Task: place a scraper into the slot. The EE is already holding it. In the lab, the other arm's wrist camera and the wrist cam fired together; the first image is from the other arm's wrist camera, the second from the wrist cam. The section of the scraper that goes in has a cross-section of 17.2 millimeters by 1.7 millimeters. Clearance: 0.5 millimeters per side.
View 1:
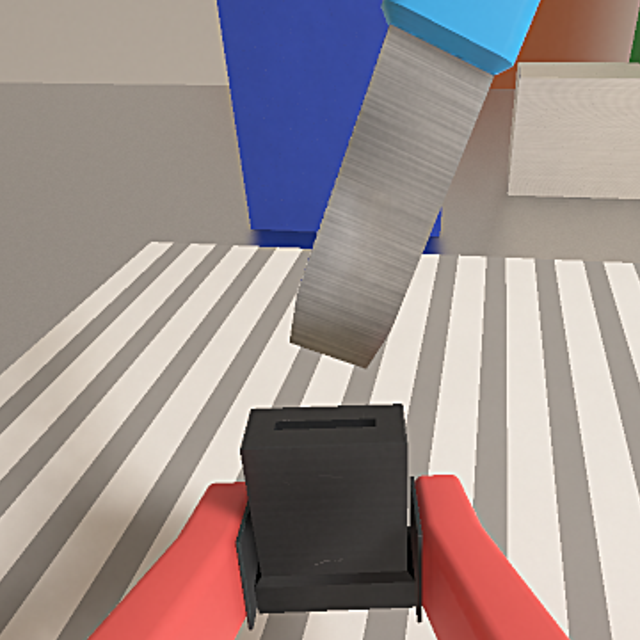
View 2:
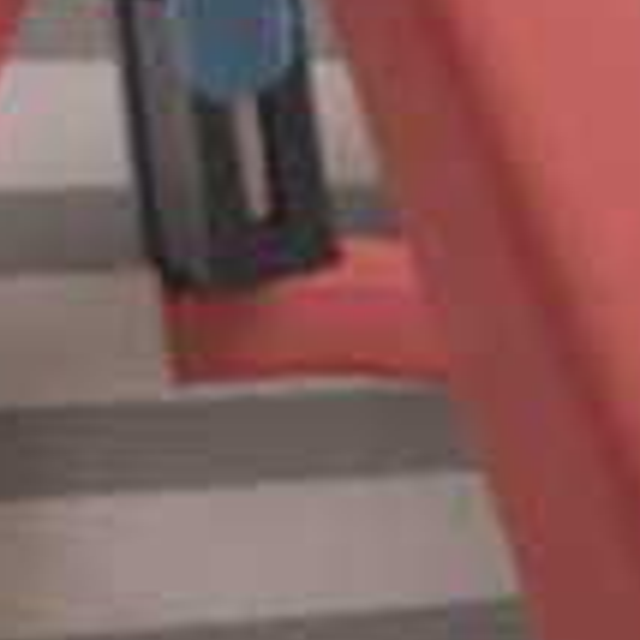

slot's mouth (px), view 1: [325, 424]
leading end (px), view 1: [328, 355]
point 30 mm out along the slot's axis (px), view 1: [312, 260]
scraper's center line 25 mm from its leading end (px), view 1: [380, 216]
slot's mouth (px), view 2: [259, 136]
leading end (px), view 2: [242, 145]
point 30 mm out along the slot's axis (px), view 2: [331, 169]
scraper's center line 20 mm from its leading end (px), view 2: [233, 84]
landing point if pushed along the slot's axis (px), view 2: [218, 133]
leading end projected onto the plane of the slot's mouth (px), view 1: [332, 411]
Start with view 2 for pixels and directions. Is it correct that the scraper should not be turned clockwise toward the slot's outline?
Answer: No
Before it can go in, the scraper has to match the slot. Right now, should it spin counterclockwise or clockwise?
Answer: clockwise
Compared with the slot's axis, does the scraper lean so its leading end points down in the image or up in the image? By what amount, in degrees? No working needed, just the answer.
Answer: 21° down
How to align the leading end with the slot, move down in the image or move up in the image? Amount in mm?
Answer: 0.4 mm down
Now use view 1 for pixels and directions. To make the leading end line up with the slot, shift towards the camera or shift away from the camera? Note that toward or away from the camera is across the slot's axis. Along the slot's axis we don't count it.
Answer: towards
